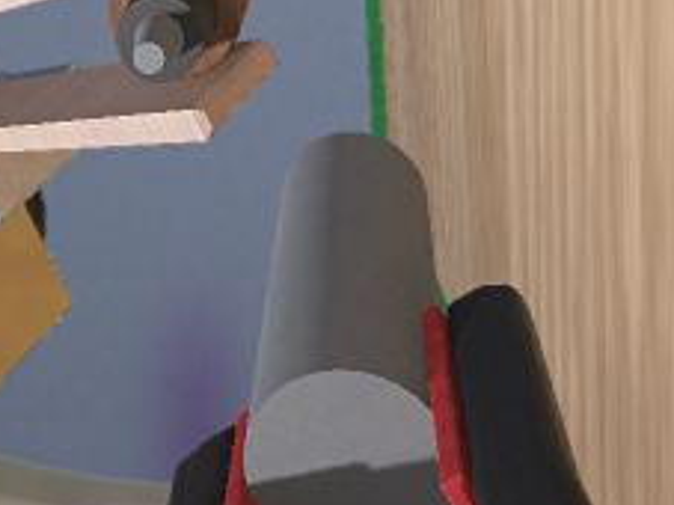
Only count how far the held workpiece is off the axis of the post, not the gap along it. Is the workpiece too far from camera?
Yes
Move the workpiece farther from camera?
No
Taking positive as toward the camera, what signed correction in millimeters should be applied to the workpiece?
+8 mm
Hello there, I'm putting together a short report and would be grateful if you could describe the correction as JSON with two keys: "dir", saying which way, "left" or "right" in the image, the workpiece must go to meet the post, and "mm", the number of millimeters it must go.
{"dir": "left", "mm": 29}
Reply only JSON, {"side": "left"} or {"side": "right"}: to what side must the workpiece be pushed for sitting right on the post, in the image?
{"side": "left"}
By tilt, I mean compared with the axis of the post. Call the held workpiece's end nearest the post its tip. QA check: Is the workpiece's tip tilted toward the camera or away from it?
The tip is tilted 5.7° toward the camera.
